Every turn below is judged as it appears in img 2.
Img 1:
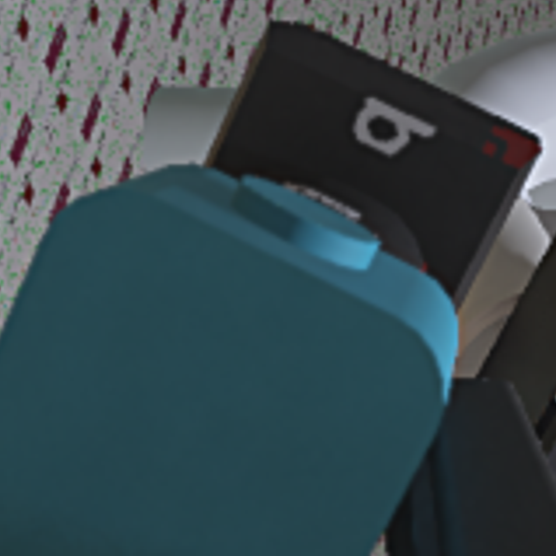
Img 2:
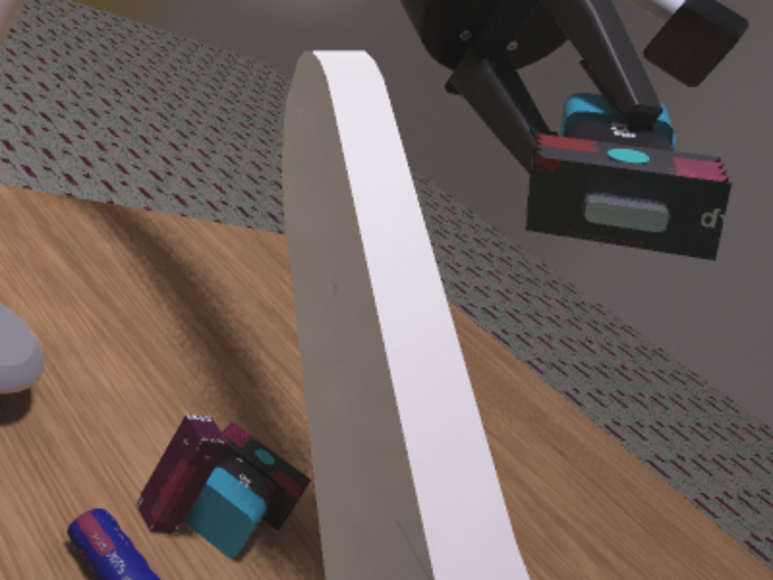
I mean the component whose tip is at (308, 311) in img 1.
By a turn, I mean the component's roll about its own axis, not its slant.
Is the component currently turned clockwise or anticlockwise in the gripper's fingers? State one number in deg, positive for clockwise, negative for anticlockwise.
-23
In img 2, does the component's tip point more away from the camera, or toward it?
toward
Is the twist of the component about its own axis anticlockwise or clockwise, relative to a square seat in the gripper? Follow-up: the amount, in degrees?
anticlockwise, 23 degrees
